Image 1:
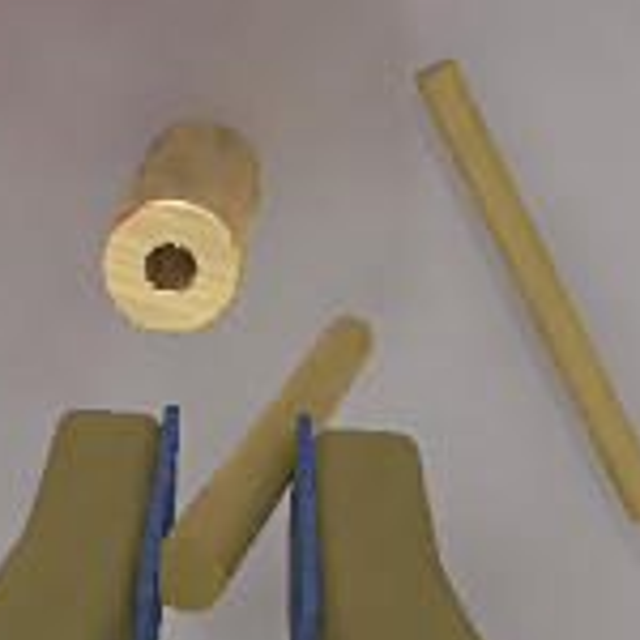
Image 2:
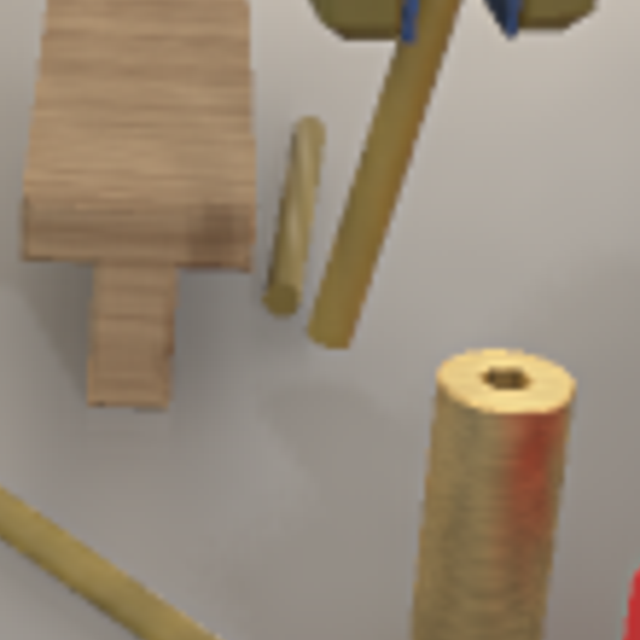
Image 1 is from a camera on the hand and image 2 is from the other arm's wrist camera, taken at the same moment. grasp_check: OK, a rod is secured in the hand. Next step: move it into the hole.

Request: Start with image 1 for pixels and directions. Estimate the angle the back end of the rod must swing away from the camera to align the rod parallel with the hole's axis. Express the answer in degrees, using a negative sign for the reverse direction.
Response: 6

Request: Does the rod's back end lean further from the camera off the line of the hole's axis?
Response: no

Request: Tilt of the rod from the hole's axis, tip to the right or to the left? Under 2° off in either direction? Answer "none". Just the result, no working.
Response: right

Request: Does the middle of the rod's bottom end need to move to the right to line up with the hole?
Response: no

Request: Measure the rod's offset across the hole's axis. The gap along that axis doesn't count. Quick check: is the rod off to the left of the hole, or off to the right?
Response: It's off to the right.

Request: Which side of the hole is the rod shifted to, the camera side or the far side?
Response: The far side, 2.6 mm.
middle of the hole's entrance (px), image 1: (170, 269)
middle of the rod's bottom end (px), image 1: (348, 340)
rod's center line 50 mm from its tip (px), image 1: (206, 546)
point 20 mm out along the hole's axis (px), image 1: (140, 354)
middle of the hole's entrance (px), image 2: (506, 378)
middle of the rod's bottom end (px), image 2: (328, 336)
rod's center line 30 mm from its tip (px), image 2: (417, 57)
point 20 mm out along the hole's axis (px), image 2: (530, 183)
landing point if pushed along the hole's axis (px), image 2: (326, 361)
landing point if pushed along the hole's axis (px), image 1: (349, 329)

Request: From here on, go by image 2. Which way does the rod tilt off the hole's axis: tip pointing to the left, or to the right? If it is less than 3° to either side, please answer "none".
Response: left

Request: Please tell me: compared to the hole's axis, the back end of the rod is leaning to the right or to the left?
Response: right
